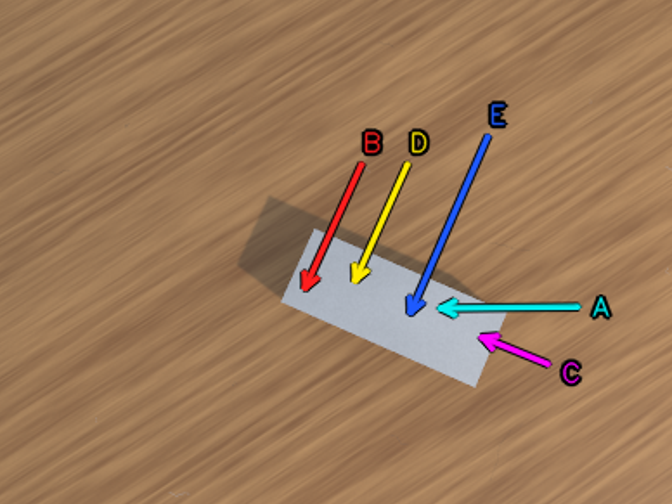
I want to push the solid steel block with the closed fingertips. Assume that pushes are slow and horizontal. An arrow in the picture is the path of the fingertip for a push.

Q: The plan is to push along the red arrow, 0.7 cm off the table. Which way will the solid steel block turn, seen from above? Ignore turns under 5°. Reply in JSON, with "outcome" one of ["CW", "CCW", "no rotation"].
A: {"outcome": "CCW"}

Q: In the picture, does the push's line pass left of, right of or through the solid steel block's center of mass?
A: Left of it

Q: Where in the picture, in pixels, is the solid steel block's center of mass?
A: (394, 308)

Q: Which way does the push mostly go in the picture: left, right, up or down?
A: down
